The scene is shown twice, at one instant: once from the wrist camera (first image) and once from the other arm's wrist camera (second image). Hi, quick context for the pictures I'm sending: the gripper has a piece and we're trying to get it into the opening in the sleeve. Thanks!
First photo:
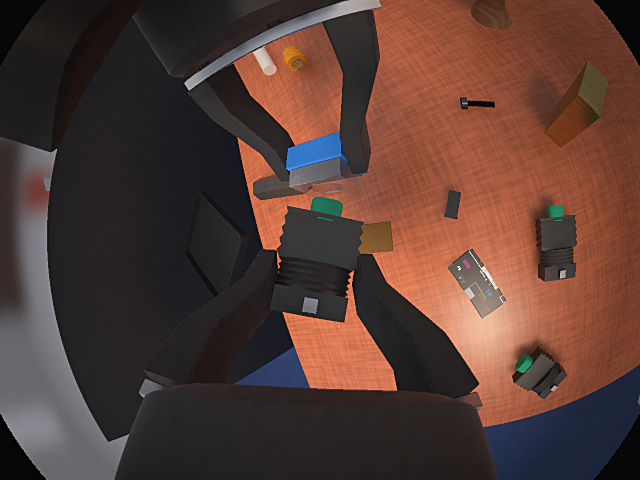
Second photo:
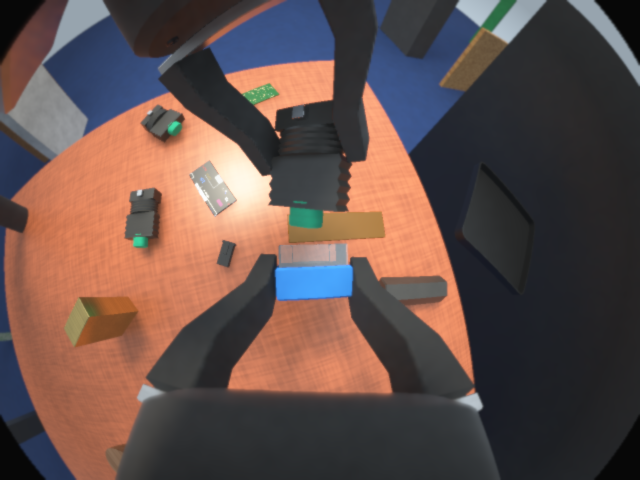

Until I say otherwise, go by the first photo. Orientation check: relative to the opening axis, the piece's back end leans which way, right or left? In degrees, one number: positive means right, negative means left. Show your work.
Tip at [327, 202]
50 mm back along its center line: [308, 301]
If it were straight, that would be at [327, 301]
The difference has a component of 17.8 px left
At about 2.09 px/mm, that's 17.8 / 2.09 = 8.5 mm
Its back end leans asin(8.5 / 50) = 10° that way, so its tip points right
Answer: -10
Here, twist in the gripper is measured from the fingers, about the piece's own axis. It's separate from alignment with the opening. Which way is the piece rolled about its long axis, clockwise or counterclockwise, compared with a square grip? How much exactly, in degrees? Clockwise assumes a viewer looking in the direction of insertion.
5 deg clockwise
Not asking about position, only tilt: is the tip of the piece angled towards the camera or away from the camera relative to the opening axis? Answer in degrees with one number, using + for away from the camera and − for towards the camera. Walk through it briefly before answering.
If it were straight, the piece would be seen about 74° from end-on
It's seen about 65° from end-on
Its back end leans 74 - 65 = 9° towards the camera, so its tip points away from the camera
Answer: 9
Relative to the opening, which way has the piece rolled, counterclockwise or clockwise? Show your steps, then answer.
Across its tip, its midline runs from [313, 199] to [341, 205]
Matched to the opening, that would run from [315, 203] to [340, 201]
So it's rolled about 37° clockwise
Answer: Clockwise
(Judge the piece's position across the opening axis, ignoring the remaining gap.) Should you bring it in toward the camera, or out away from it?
Out away from it
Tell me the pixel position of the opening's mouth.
[326, 188]
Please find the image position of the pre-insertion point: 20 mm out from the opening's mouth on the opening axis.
[326, 225]
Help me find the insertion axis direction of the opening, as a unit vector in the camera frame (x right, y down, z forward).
[0.01, -0.99, 0.11]
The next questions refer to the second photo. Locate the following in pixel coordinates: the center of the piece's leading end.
[305, 226]
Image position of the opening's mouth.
[310, 244]
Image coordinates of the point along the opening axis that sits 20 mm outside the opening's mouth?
[309, 203]
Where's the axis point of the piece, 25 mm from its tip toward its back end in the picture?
[308, 173]
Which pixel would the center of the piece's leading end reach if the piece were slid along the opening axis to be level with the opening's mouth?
[306, 244]
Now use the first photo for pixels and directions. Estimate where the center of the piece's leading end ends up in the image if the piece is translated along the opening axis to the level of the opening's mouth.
[327, 186]
